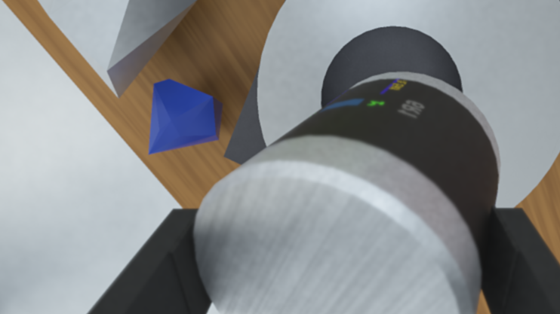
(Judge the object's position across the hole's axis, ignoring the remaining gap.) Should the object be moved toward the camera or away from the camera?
toward the camera

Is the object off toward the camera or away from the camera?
away from the camera

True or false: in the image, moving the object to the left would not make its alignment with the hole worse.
True

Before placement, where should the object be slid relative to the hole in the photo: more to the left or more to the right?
It should be slid more to the left.

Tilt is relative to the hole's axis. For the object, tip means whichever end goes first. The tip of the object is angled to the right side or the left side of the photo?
It is angled to the right side.

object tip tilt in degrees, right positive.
19

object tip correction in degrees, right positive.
-19
